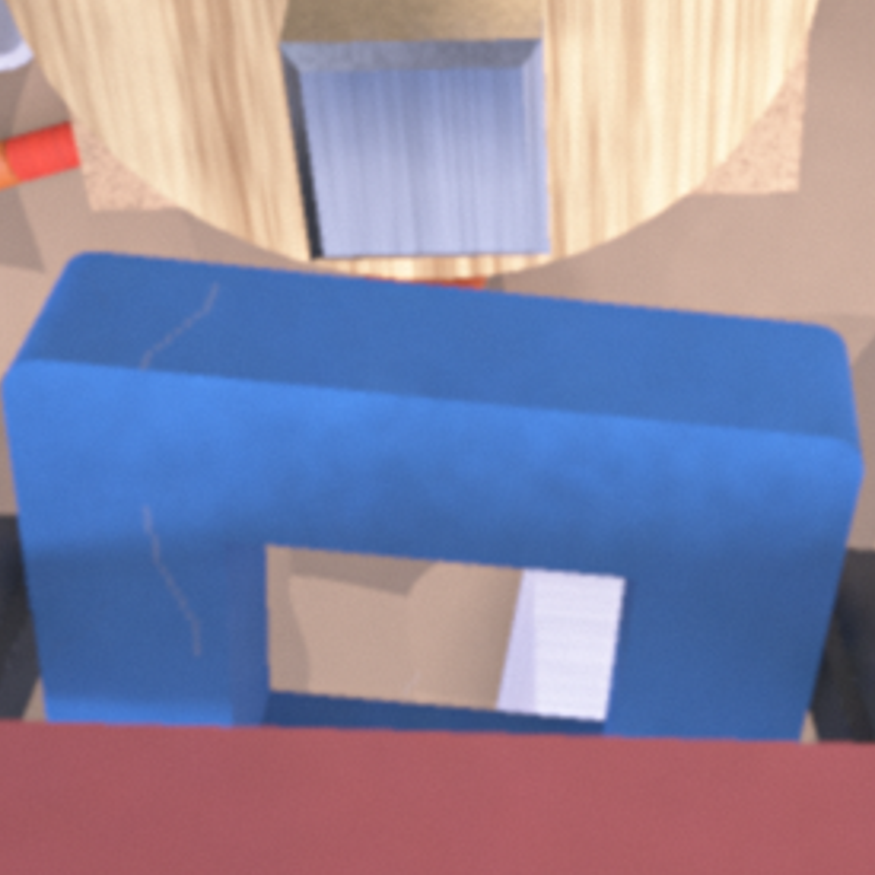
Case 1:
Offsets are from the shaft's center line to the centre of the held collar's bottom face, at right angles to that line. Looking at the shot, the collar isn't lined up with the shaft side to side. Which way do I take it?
Left
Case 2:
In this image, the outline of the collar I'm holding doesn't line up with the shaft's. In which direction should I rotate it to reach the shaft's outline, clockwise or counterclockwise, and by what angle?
Counterclockwise, 6°.
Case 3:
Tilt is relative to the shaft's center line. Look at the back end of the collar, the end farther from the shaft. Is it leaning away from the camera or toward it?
Toward it
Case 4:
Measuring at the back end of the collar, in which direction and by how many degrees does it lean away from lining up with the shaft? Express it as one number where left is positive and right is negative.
+5°
